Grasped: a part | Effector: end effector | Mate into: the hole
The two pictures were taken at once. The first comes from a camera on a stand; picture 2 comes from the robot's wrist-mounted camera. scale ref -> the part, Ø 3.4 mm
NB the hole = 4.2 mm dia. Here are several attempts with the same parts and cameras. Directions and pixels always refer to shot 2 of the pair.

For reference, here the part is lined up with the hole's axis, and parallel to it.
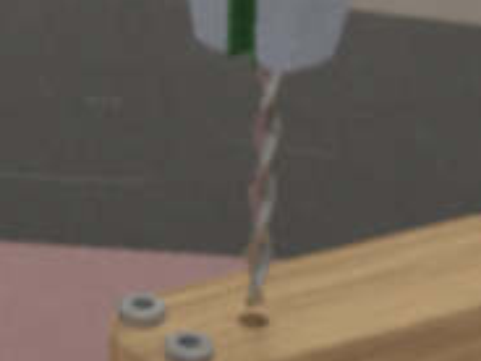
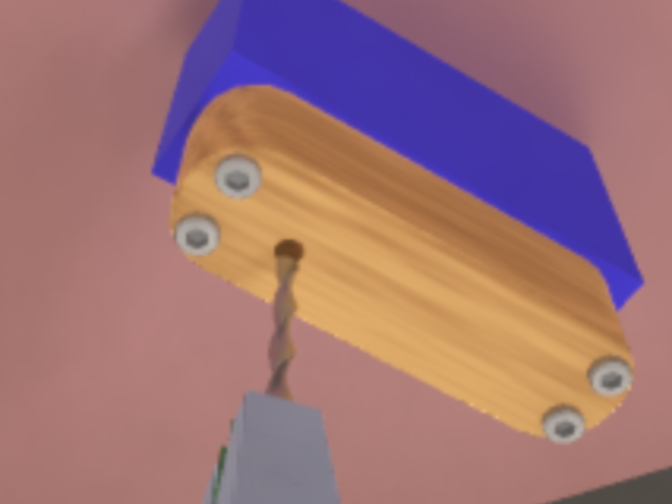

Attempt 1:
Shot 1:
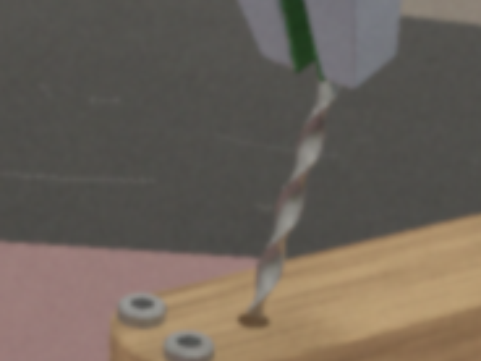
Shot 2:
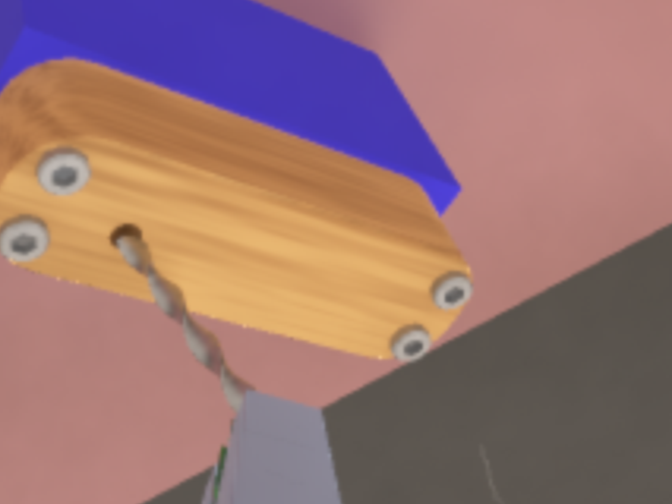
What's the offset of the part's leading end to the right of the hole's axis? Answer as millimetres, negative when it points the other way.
0
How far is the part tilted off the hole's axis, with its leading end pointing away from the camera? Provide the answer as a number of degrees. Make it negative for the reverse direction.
-10
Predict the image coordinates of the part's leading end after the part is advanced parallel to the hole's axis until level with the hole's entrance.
(127, 236)

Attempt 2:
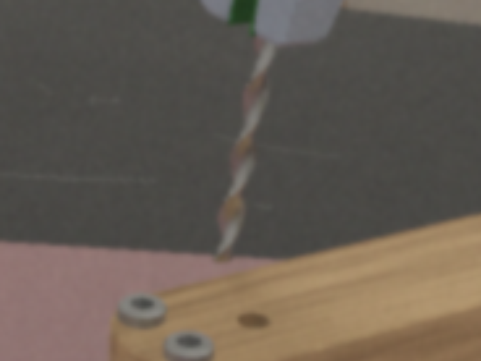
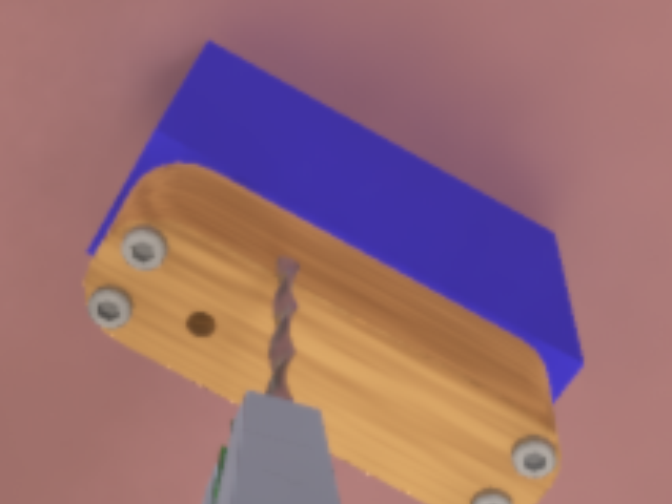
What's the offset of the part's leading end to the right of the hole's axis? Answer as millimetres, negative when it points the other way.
9
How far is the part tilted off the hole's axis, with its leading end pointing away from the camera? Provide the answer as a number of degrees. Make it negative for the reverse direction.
-5
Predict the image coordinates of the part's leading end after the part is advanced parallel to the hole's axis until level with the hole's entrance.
(288, 260)

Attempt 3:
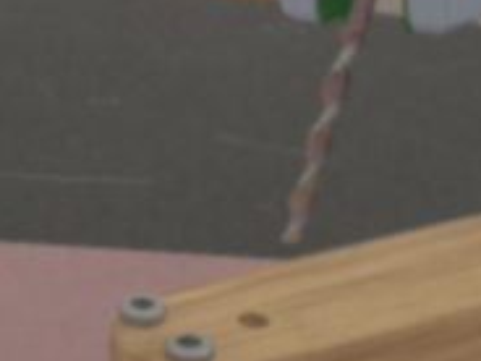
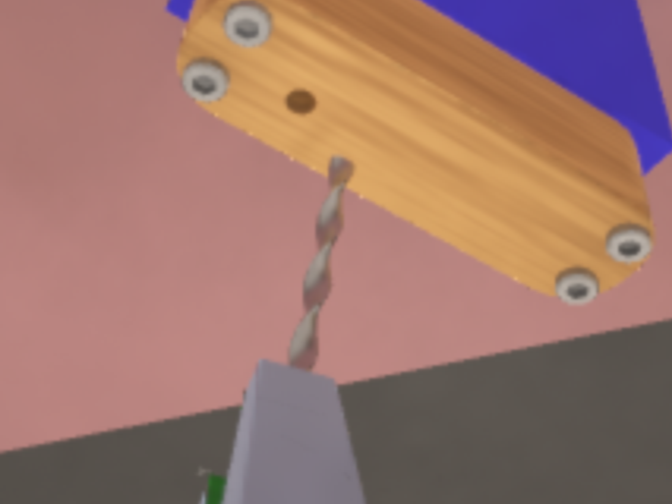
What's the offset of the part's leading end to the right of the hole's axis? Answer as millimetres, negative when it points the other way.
7
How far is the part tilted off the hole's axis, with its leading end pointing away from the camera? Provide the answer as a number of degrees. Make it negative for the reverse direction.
-14
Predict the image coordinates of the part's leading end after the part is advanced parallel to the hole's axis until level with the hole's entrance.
(348, 116)

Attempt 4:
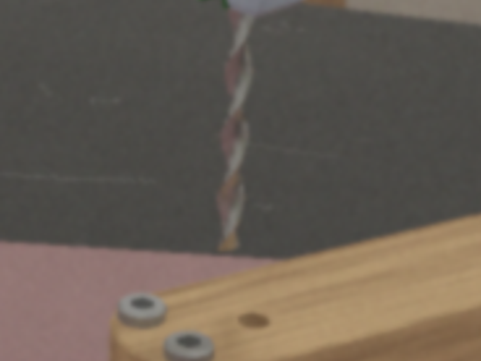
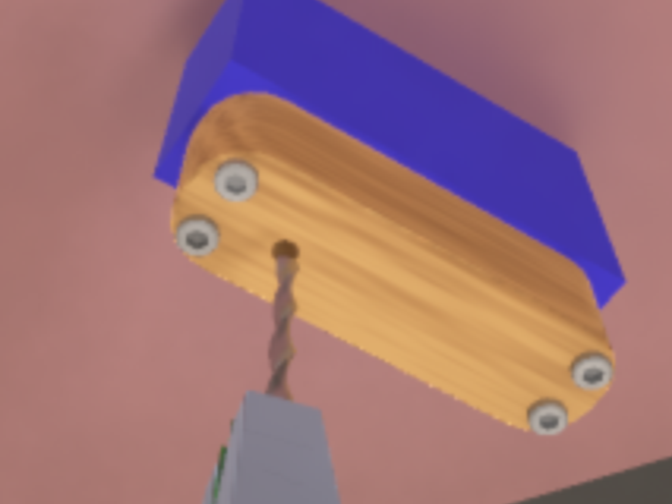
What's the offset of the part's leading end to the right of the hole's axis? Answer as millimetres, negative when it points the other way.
1
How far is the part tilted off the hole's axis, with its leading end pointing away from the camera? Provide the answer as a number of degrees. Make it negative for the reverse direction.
0
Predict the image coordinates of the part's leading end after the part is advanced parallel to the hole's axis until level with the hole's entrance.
(291, 226)

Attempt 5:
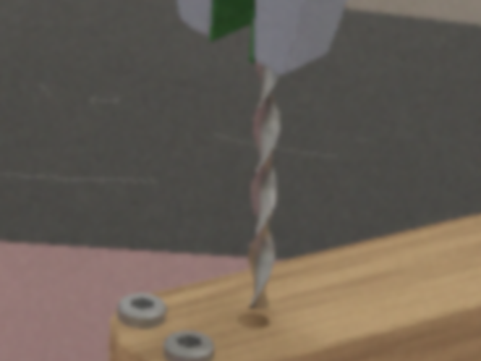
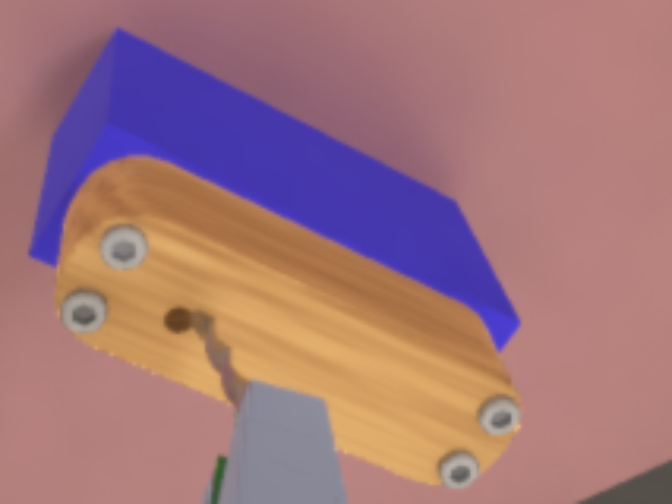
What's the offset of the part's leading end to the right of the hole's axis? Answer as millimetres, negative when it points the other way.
3
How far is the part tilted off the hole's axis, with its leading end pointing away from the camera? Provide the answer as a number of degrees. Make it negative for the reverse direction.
6
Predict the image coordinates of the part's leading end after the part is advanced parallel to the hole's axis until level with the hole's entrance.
(201, 314)
